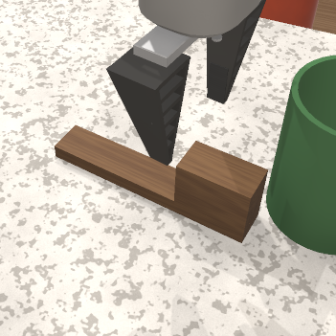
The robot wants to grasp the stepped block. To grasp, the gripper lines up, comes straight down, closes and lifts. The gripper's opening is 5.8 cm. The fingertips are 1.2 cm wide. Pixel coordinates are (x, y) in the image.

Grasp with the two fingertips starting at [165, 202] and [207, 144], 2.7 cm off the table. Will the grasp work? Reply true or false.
true
